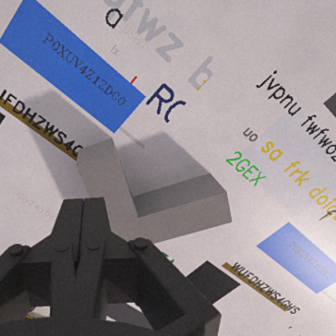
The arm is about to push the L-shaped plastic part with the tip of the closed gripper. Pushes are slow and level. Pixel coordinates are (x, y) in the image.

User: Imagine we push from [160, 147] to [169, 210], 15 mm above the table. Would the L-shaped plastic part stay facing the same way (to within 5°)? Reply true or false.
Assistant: false
